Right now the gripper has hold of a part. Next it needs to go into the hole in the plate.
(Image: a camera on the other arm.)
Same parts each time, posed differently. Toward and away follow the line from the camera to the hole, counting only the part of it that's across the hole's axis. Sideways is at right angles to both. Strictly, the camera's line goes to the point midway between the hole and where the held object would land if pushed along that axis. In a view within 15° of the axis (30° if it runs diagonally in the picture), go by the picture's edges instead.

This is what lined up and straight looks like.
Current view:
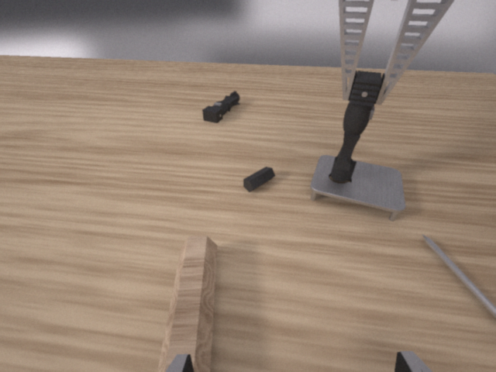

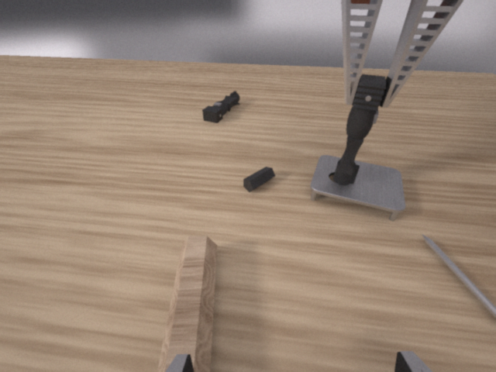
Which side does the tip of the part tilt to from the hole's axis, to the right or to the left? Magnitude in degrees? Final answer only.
0°
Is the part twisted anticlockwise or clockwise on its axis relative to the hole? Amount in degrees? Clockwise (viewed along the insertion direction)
1° clockwise
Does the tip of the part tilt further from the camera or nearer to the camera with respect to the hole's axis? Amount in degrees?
0°
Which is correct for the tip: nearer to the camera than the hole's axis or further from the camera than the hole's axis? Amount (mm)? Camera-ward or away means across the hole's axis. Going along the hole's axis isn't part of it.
3.2 mm nearer
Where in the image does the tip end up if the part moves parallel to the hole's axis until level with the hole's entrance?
[341, 180]
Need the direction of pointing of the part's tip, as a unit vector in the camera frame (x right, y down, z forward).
[-0.01, 0.78, 0.63]
